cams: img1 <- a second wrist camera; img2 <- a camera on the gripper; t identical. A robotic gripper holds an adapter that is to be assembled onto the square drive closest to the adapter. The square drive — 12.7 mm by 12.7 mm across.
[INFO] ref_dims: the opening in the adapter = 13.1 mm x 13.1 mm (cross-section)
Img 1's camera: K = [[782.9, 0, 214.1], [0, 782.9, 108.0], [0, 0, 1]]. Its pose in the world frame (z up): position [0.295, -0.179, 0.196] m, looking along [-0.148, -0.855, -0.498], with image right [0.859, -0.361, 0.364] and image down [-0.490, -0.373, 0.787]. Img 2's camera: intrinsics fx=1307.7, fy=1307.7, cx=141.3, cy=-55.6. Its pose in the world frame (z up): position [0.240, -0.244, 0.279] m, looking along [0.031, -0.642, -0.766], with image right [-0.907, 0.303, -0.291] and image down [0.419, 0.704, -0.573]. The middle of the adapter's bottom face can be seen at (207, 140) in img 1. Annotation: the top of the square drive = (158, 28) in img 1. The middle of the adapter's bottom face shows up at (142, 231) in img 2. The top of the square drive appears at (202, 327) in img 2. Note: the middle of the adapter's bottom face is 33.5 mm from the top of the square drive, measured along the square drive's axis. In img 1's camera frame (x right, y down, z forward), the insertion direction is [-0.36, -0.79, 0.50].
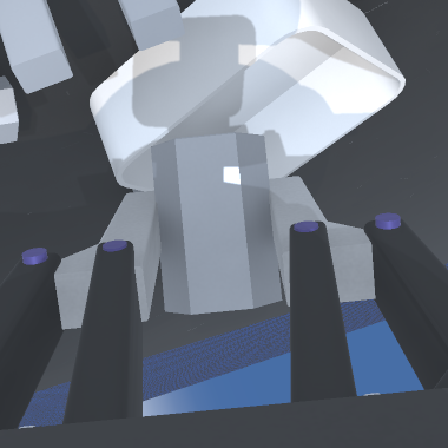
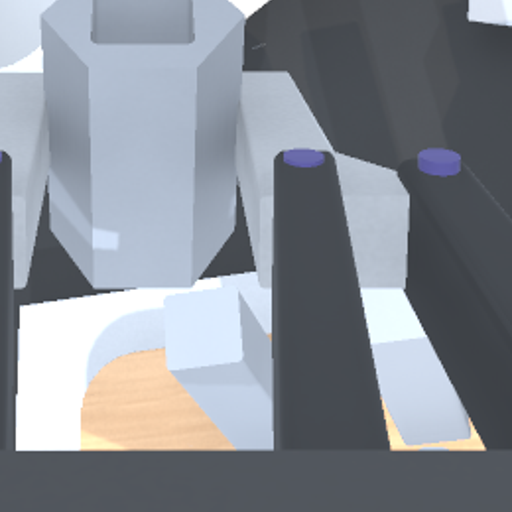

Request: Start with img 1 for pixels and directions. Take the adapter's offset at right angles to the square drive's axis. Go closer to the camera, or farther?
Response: Closer.

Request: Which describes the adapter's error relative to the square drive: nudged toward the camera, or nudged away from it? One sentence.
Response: It's nudged away from the camera.

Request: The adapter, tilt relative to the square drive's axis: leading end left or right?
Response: right

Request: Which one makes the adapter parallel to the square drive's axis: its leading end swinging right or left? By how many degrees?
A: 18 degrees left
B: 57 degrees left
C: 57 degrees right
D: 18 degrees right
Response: A

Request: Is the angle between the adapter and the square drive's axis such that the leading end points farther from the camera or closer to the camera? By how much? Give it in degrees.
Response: closer, 21 degrees

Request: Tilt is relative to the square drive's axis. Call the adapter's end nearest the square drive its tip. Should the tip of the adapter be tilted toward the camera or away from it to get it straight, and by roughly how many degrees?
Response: Away from the camera, 21°

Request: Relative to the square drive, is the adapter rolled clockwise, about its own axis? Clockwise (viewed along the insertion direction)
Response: no
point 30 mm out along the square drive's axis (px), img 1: (201, 124)
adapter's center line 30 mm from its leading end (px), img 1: (220, 271)
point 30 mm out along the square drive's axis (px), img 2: (149, 255)
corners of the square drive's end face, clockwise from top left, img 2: (163, 295), (237, 284), (243, 361), (166, 371)
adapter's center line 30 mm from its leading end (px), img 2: (142, 62)
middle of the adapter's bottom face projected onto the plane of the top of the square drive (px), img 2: (201, 313)
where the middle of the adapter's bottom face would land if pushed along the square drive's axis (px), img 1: (159, 34)

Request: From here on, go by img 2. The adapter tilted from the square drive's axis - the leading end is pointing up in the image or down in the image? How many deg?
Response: down, 22 degrees

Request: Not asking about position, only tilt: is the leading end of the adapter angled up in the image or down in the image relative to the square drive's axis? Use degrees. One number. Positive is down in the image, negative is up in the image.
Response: 22
